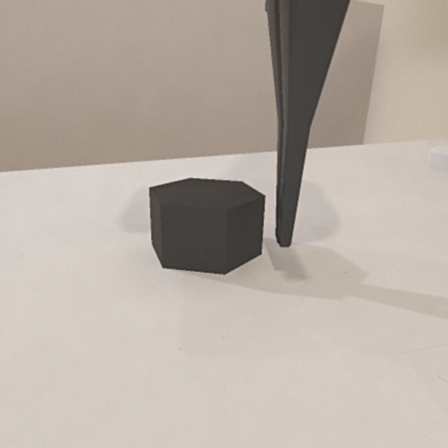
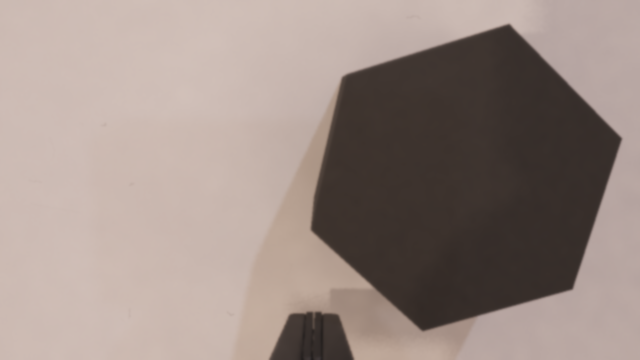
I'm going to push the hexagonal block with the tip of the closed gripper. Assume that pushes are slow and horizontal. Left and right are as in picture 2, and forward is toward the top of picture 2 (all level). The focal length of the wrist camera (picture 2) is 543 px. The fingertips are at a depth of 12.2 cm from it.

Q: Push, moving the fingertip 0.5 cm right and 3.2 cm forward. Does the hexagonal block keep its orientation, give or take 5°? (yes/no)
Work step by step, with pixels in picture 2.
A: The push goes from [314, 322] to [334, 183].
In picture 2, it goes mostly up.
The center of mass is at [445, 171].
The push's line passes left of the center of mass.
Pushing up, left of the center of mass, turns it clockwise.
Answer: no
